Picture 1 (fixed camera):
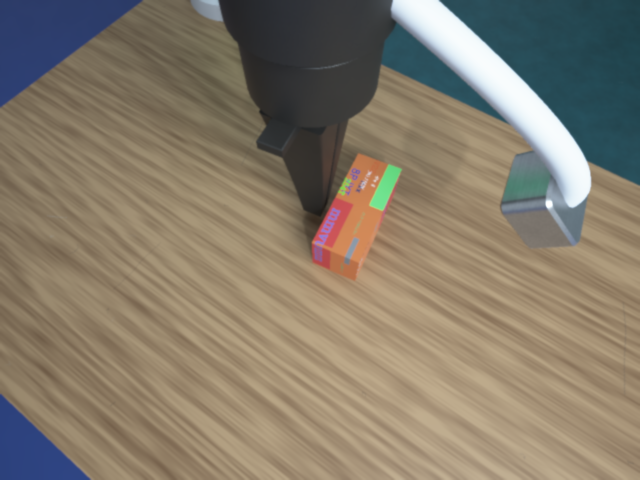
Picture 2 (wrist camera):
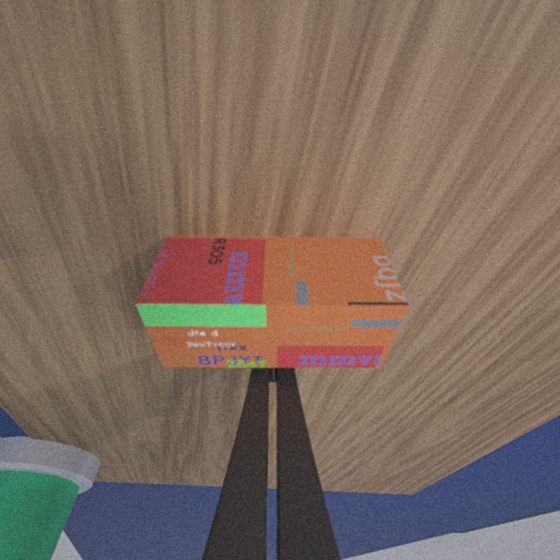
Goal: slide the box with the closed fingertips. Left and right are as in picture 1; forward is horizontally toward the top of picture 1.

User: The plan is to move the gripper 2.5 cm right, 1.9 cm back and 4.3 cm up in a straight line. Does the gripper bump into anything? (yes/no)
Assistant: yes
